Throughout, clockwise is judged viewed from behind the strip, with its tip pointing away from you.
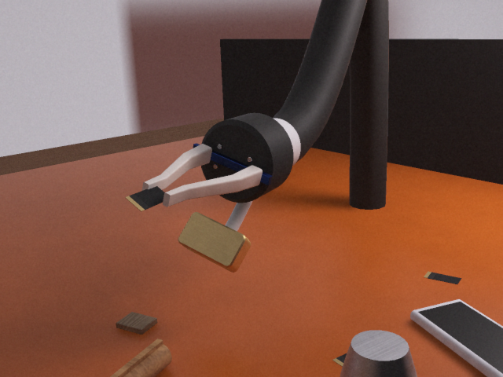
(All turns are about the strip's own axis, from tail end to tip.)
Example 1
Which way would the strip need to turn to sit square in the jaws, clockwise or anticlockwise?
clockwise
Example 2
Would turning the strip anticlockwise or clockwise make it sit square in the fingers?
clockwise
